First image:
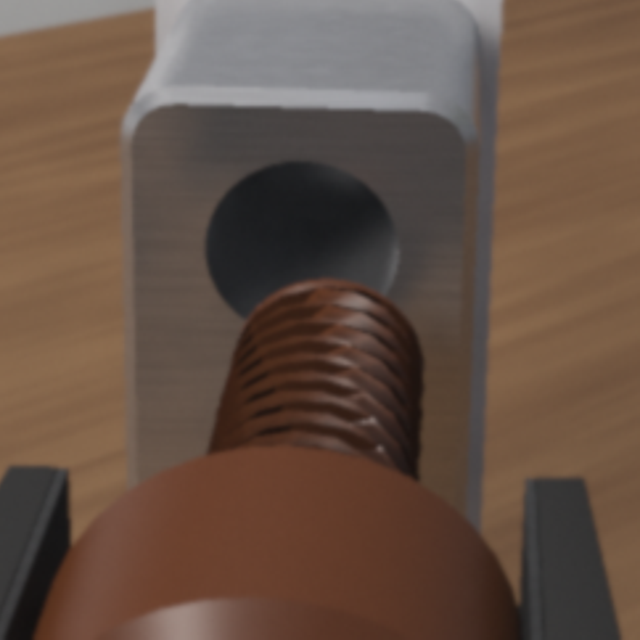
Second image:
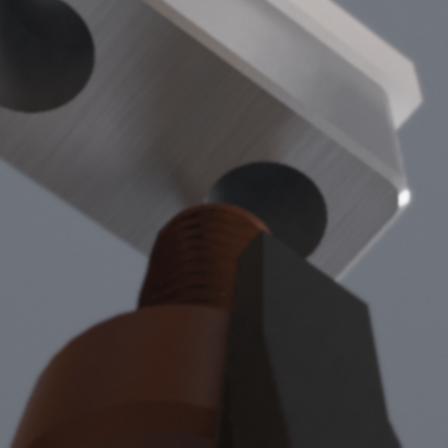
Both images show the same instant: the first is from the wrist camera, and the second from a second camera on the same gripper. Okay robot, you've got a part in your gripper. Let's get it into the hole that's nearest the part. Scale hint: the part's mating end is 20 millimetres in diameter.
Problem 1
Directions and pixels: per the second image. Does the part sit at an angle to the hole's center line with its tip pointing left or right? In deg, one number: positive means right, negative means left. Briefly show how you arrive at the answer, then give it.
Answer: Tip at (216, 256)
30 mm back along its center line: (192, 384)
If it were straight, that would be at (200, 389)
The difference has a component of 7.9 px left
At about 7.78 px/mm, that's 7.9 / 7.78 = 1.0 mm
Its rear end leans asin(1.0 / 30) = 2° that way, so its tip points right
So: 2

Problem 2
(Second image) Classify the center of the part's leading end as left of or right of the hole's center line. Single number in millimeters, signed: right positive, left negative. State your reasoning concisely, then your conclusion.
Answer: Tip at (216, 256), hole at (264, 218)
Gap along the axis ≈ 11.9 mm
Pushed straight in, it lands at (220, 215)
Its miss has a component of 43.9 px left
Scale that way ≈ 6.03 px/mm
Offset = 43.9 / 6.03 = 7.3 mm
So: -7.3

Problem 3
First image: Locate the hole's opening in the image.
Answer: (301, 250)

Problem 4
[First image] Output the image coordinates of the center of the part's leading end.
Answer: (329, 359)

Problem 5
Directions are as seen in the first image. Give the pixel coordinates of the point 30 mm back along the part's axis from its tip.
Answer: (298, 560)

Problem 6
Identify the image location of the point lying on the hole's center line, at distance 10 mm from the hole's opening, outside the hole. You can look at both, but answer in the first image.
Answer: (291, 296)

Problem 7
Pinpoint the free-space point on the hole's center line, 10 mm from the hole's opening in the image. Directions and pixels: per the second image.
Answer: (263, 252)

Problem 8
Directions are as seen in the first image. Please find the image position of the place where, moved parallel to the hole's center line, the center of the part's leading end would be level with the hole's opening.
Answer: (339, 301)

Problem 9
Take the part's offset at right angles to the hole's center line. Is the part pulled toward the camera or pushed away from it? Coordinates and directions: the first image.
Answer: pushed
